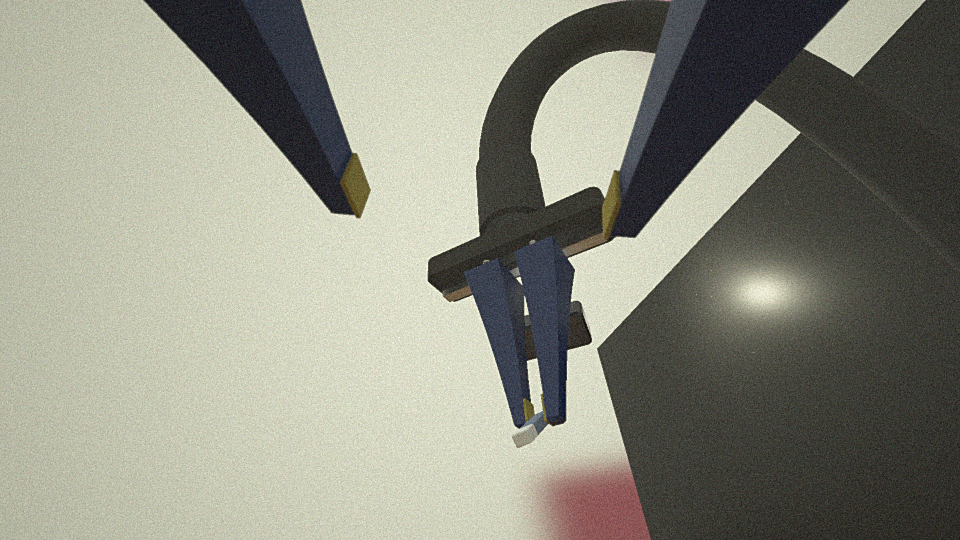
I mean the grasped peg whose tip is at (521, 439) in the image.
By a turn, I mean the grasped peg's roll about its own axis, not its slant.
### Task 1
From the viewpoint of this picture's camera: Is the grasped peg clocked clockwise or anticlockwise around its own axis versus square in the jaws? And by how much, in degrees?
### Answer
8° anticlockwise
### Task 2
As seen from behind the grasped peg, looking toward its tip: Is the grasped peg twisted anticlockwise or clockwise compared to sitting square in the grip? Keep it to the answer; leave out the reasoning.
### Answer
Clockwise
